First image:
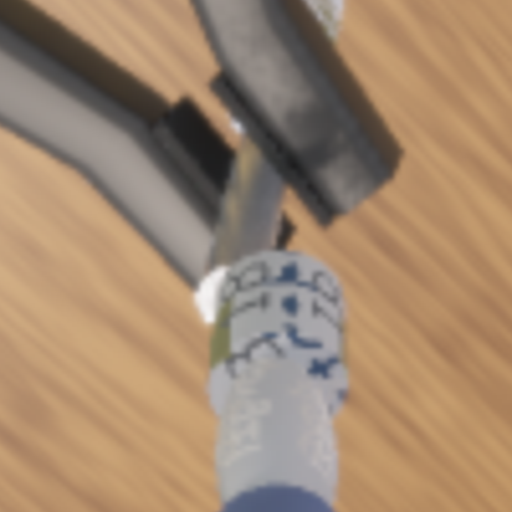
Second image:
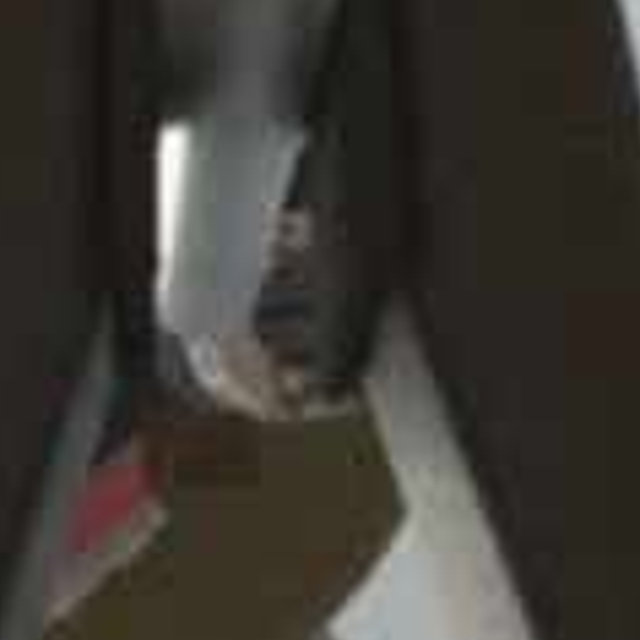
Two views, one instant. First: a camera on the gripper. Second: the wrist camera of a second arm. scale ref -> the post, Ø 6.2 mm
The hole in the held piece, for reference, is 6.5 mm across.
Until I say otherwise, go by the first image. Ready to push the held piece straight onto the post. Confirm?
Not yet. Tilt the held piece's back end 6 deg left and 10 deg toward the camera, pivoting on its leading end. Shift the held piece 4 mm left and 5 mm away from the camera. Then slide it straight on.
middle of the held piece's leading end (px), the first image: (279, 301)
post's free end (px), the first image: (230, 298)
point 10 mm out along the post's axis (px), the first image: (219, 347)
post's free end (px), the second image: (201, 280)
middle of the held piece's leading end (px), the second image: (308, 313)
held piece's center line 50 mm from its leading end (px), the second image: (203, 347)
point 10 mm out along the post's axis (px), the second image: (193, 326)
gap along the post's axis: 9 mm
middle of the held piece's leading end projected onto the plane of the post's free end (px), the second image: (322, 273)
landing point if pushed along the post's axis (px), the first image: (286, 261)
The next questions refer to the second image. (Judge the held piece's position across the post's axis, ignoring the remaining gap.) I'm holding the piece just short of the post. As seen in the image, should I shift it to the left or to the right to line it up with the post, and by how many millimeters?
To the left, 6 mm
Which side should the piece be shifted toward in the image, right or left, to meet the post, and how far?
Left, 6 mm
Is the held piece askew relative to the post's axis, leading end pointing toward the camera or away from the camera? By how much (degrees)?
toward, 10 deg
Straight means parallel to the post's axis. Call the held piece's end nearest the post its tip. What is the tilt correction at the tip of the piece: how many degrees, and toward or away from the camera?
10° away from the camera
